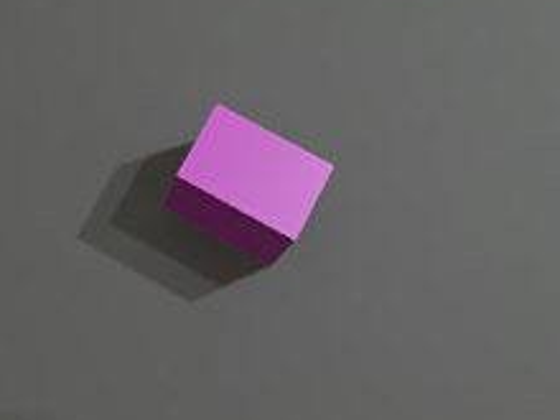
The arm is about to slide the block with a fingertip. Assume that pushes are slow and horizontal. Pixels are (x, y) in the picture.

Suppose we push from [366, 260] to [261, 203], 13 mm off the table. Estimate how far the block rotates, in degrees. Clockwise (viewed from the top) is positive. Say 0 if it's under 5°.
0
